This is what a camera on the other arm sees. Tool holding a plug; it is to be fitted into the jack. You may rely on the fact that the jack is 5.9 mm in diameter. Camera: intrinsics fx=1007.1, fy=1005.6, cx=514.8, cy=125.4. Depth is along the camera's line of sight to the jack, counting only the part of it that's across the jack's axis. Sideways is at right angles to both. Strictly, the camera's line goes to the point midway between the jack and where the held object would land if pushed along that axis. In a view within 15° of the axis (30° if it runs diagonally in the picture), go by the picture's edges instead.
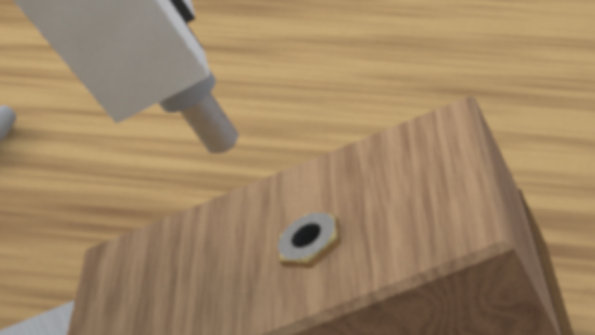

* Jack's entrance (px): (306, 235)
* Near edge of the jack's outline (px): (312, 243)
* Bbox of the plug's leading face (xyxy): [214, 137, 236, 153]
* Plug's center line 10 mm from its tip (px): (192, 98)
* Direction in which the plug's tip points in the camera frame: [0.34, 0.74, 0.58]
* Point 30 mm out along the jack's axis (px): (220, 113)
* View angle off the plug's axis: 61.3 degrees
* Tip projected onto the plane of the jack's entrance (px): (303, 253)
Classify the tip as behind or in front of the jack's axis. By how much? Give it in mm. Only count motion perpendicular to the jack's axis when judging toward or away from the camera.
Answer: In front, 4 mm
